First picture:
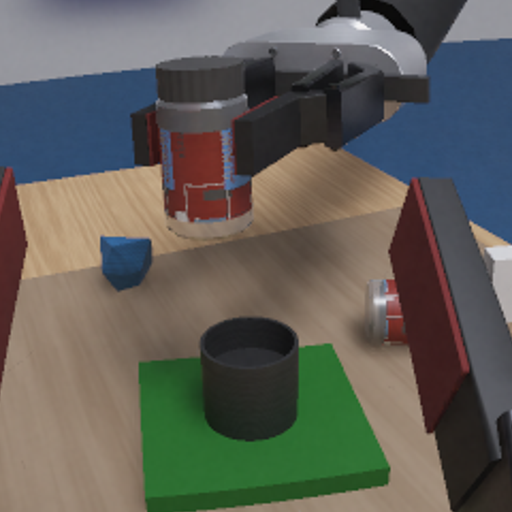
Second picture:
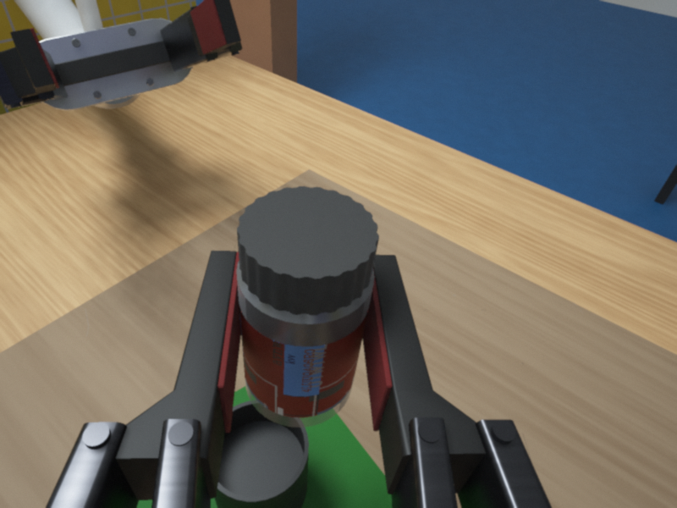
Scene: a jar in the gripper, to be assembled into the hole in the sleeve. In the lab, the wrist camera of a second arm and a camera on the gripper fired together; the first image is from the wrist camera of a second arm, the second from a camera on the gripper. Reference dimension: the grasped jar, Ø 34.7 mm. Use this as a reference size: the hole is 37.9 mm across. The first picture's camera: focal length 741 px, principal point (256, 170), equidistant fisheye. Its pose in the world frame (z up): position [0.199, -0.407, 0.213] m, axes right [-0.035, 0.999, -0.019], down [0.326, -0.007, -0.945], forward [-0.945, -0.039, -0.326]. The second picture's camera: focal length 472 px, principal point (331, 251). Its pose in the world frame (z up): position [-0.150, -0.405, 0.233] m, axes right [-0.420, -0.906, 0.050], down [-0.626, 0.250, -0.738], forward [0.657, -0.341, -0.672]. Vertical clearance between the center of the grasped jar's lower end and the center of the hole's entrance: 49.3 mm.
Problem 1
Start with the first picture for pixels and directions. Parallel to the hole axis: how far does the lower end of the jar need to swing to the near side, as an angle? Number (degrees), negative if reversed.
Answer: -2

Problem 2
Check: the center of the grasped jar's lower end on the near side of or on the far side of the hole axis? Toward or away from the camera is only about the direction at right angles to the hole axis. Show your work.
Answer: The first picture: lower end at (209, 225), hole at (249, 341)
The second picture: lower end at (299, 379), hole at (256, 446)
Let g be the gap along the axis, d the offset away from the first picture's camera, and s the offset to the right in the first picture
s ≈ -14.2 mm
In the first picture it looks 46.2 mm out along the axis: 0.85 g + 0.53 d + 0.01 s = 46.2
In the second picture it looks 17.4 mm out along the axis: 0.43 g - 0.86 d - 0.25 s = 17.4
Solving: g = 49.2 mm, d = 8.5 mm
=> Far side

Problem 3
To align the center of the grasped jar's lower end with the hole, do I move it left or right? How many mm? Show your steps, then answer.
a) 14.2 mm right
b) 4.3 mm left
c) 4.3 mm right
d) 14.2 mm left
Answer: Lower end at (209, 225), hole at (249, 341)
Gap along the axis ≈ 49.3 mm
Pushed straight in, it lands at (214, 331)
Its miss has a component of 33.7 px left
Scale that way ≈ 2.38 px/mm
Offset = 33.7 / 2.38 = 14.2 mm
=> a
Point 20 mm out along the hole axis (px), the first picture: (247, 299)
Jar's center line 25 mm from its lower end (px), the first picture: (205, 165)
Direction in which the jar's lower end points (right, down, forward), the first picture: [0.04, 0.95, 0.30]
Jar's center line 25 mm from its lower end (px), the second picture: (302, 332)
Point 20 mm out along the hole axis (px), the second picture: (253, 421)
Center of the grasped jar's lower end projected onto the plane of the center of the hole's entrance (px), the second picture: (298, 448)

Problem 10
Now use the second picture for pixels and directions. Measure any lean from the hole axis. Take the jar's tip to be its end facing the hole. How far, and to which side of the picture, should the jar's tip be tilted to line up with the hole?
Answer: 2° to the right

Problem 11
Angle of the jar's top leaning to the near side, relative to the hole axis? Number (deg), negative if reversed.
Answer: +1
